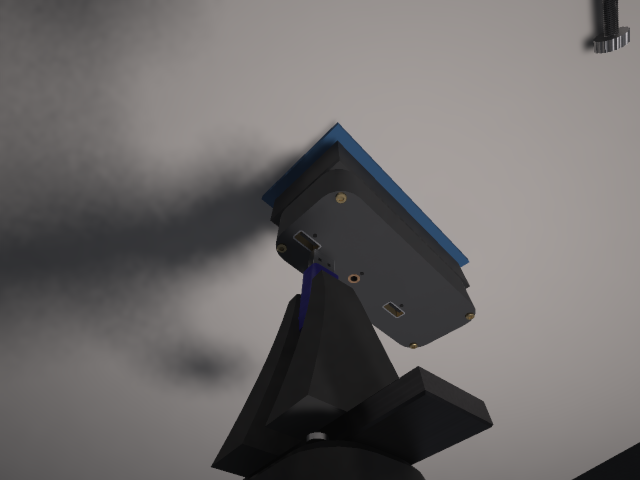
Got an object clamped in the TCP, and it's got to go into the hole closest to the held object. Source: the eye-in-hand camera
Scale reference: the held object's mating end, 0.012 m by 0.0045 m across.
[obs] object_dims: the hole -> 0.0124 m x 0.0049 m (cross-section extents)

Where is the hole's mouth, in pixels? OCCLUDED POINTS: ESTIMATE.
(307, 241)
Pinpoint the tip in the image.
(321, 257)
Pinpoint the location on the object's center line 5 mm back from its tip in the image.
(321, 264)
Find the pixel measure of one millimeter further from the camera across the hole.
1.7
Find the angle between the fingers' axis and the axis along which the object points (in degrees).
4
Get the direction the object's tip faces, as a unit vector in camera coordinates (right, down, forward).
[0.03, -0.62, 0.79]
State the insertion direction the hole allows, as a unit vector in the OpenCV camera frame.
[0.00, -0.59, 0.80]
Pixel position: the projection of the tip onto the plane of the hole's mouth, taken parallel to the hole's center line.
(321, 255)
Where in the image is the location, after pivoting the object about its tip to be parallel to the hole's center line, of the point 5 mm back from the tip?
(321, 263)
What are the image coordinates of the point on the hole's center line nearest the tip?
(307, 243)
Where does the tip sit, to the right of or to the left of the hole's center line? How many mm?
7.1 mm right
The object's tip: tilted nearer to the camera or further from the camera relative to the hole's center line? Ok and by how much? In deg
2° nearer
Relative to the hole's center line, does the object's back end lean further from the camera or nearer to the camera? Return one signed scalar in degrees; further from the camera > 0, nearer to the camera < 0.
2
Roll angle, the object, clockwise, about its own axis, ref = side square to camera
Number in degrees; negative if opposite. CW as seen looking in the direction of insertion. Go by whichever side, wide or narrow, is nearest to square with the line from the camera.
36
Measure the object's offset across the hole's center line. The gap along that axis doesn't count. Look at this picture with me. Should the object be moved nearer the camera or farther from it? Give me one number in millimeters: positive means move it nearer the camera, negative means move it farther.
+7.7 mm
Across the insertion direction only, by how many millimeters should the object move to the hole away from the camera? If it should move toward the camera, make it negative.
-7.7 mm
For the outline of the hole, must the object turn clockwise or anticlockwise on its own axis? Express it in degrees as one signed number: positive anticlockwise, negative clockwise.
-7
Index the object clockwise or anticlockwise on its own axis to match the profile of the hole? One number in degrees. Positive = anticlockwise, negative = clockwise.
-7
